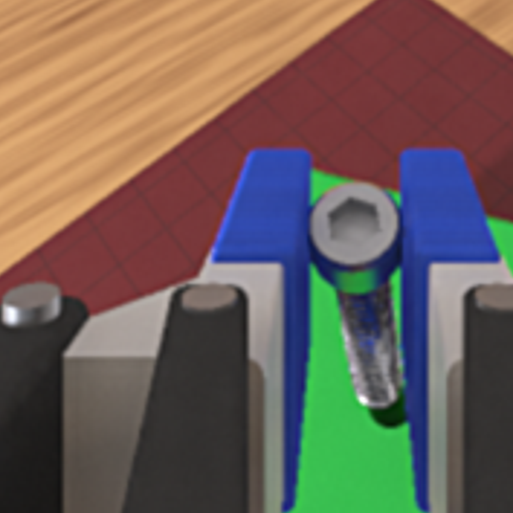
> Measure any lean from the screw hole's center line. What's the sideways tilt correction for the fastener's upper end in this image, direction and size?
Left, 4°

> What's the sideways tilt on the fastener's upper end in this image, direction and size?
Right, 4°

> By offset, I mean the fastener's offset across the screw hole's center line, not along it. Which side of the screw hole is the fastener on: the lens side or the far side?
the lens side

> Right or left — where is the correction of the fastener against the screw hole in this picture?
Right

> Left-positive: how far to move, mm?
-1.1 mm
